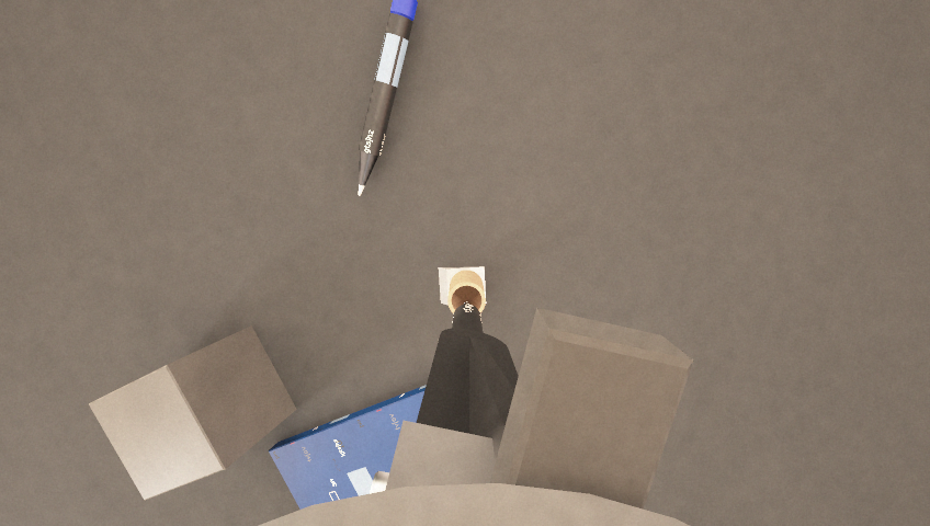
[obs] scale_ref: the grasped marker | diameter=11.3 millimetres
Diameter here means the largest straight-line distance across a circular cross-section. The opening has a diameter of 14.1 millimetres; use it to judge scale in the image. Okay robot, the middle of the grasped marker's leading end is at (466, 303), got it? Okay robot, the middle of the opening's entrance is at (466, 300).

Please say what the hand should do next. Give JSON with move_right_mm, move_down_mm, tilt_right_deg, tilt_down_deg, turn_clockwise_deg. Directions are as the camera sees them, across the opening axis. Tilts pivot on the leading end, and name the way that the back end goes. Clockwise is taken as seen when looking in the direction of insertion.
{"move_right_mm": 0.0, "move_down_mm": 0.0, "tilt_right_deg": 0, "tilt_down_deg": 0, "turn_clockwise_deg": 0}
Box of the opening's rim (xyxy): [451, 285, 481, 315]
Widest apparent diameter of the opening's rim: 31 px
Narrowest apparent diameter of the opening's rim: 29 px
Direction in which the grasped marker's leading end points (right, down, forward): [-0.02, -0.18, 0.98]
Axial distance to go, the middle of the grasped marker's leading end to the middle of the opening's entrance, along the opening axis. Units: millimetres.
Hard to tell when looking along the axis: roughly 0 to 14 mm. A look from the side would help.
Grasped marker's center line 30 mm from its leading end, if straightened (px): (467, 323)
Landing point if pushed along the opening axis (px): (466, 300)
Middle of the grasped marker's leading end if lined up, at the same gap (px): (466, 303)
